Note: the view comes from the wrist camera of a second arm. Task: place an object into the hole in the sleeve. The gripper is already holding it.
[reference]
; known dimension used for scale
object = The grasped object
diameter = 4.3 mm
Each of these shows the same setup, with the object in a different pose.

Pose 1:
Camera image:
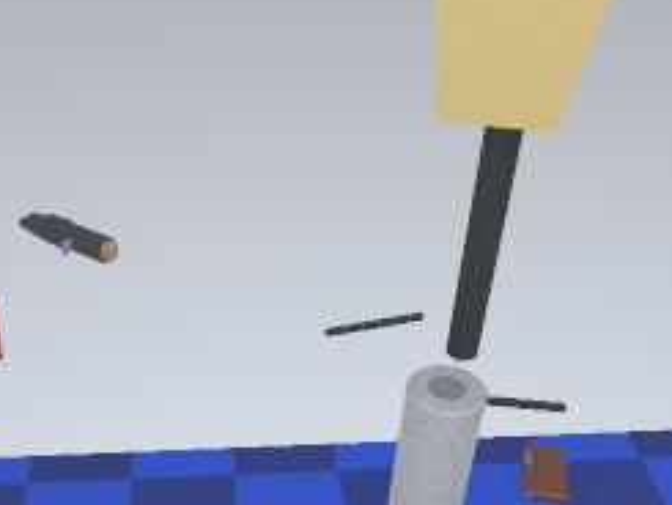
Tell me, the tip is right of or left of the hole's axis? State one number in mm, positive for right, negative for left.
1.0
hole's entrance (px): (447, 387)
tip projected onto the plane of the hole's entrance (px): (457, 372)
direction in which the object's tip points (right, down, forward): [0.02, 0.73, 0.69]

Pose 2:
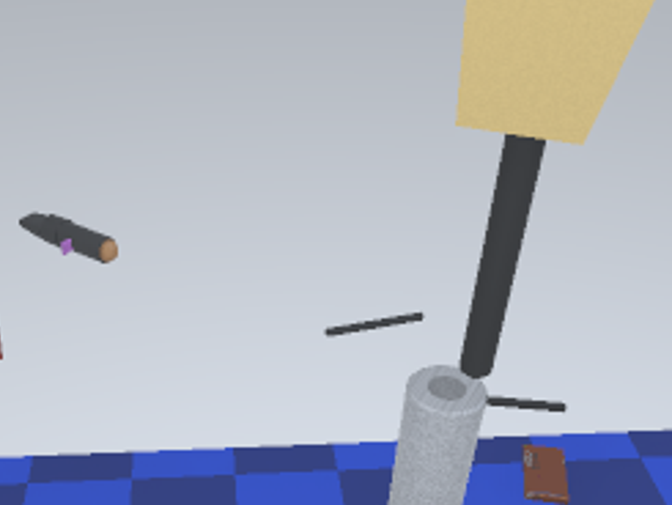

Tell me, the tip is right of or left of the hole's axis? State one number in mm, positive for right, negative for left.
3.1
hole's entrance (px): (447, 387)
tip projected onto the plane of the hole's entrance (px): (468, 398)
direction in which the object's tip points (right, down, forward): [0.01, 0.72, 0.69]

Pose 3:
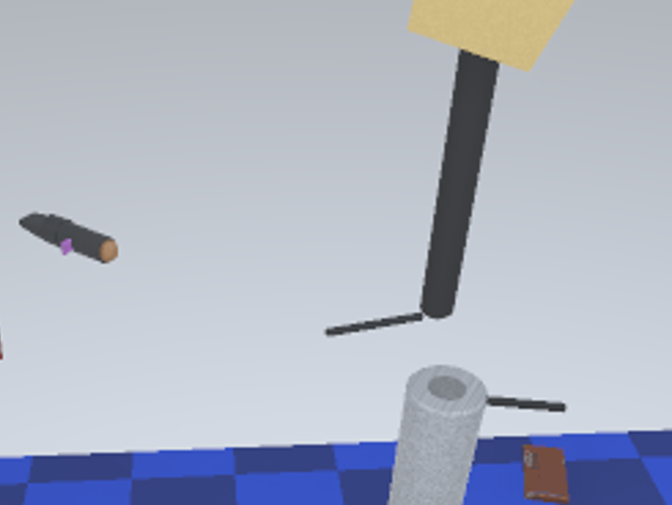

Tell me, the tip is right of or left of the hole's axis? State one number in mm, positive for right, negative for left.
-3.2
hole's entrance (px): (447, 387)
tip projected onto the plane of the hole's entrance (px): (424, 383)
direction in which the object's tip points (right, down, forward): [0.01, 0.72, 0.69]

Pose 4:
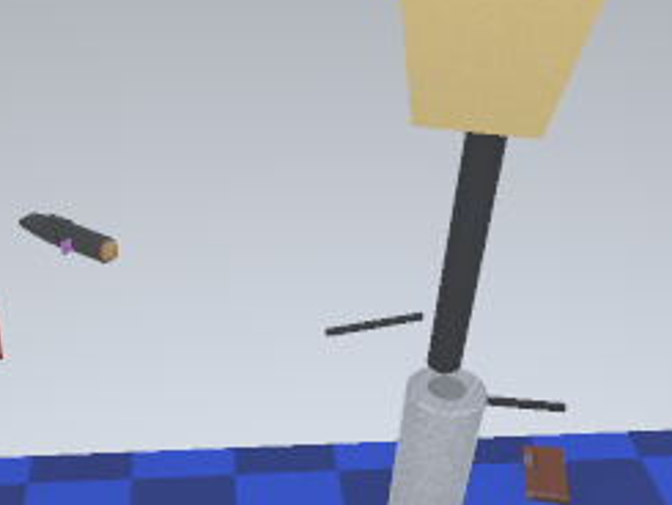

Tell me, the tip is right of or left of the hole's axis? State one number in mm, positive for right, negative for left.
-1.0
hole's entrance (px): (447, 387)
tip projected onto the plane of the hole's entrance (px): (435, 410)
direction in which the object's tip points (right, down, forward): [0.01, 0.72, 0.69]

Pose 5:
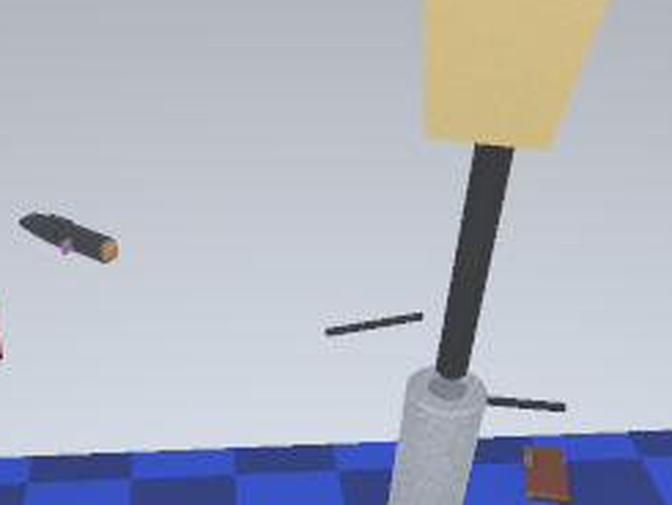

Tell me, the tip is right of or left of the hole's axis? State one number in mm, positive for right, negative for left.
0.1
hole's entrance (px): (447, 387)
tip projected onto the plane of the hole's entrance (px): (447, 389)
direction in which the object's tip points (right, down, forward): [0.01, 0.72, 0.69]

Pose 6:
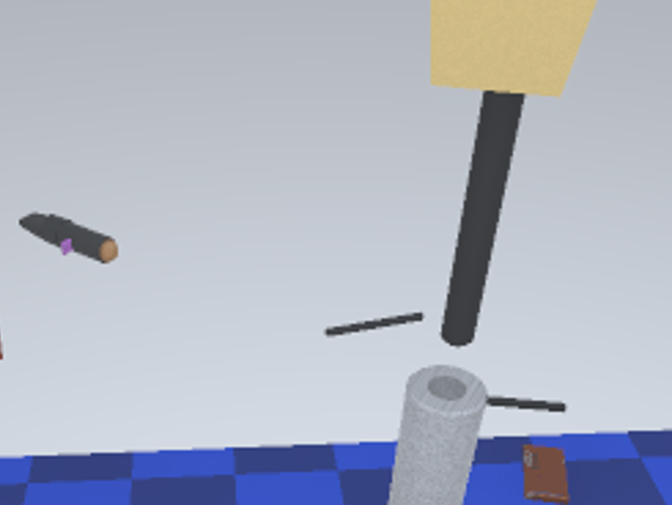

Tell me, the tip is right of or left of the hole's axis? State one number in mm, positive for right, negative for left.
0.0
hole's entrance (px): (447, 387)
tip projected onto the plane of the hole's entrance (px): (447, 387)
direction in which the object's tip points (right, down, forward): [0.01, 0.72, 0.69]
